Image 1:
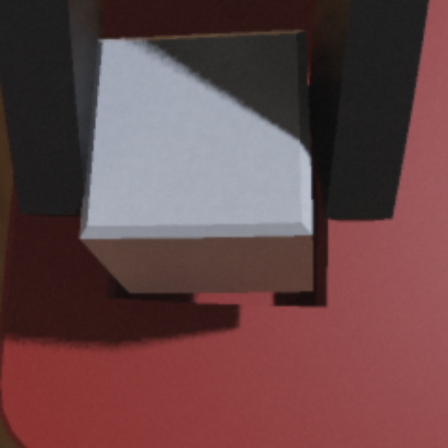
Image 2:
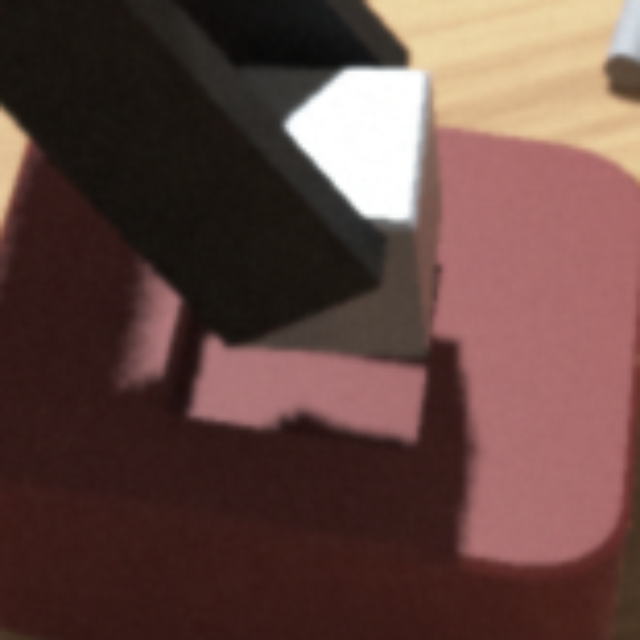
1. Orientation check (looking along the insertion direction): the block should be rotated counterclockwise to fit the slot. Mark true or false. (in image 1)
False

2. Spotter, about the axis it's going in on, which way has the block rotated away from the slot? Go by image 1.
Counterclockwise

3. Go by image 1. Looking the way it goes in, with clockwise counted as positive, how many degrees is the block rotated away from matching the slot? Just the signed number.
-2

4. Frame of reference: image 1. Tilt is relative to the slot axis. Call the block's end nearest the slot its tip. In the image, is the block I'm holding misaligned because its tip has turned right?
Yes

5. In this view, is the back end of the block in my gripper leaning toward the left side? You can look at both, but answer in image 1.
Yes

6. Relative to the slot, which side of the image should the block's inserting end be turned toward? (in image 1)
Left

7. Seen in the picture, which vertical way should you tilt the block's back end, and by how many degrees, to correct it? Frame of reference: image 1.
Down, 7°

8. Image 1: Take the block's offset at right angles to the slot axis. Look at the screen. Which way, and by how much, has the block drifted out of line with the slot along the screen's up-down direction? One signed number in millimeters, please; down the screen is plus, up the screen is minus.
+3.1 mm

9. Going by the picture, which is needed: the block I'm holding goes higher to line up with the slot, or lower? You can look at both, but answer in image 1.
higher

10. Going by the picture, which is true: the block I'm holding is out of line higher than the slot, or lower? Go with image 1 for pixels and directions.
lower
